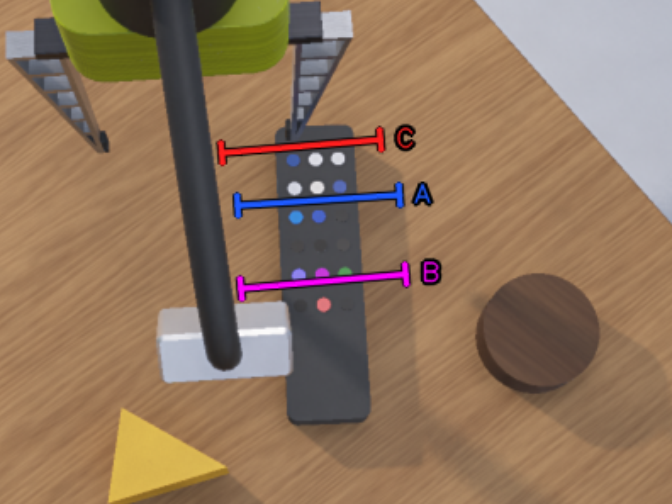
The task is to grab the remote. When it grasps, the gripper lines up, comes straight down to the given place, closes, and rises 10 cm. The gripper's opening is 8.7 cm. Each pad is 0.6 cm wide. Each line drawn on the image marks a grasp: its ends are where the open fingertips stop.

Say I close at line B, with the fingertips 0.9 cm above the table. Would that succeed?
Yes
